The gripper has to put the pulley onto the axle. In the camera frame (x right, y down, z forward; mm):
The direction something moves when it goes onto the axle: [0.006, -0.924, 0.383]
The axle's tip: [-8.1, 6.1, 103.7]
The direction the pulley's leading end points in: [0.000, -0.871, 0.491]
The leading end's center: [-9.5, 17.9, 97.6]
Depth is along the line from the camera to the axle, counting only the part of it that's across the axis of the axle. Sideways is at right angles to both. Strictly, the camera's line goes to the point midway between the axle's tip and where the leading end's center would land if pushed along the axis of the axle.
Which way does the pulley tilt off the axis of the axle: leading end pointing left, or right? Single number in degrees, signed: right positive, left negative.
0
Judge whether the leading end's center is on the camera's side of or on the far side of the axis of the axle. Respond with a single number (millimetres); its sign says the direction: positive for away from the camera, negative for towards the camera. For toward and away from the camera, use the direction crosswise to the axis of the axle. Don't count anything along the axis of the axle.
-1.0
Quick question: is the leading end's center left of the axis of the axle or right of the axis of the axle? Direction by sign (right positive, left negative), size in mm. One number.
-1.4
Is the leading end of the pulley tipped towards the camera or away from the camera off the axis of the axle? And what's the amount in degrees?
Away, 7 degrees
